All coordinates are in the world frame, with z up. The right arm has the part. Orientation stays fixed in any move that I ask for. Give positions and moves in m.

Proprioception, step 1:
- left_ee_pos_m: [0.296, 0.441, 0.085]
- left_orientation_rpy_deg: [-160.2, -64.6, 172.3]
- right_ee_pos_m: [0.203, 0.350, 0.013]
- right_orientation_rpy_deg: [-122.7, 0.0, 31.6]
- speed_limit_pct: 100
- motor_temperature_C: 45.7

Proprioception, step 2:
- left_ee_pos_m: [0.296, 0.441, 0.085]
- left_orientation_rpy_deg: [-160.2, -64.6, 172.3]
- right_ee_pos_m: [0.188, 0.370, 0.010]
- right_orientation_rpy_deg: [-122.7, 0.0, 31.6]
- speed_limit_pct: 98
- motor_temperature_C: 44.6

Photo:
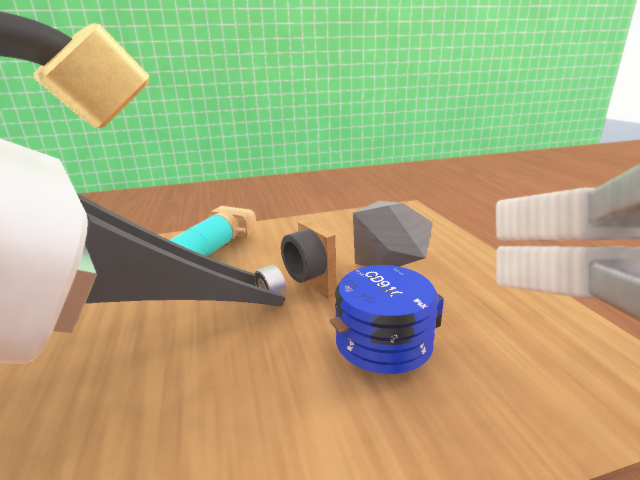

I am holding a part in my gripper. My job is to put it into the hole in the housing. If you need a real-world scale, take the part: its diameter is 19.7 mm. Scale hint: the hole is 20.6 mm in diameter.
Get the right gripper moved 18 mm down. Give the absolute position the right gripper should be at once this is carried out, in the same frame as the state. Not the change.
[0.188, 0.370, -0.008]
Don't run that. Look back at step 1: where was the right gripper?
[0.203, 0.350, 0.013]
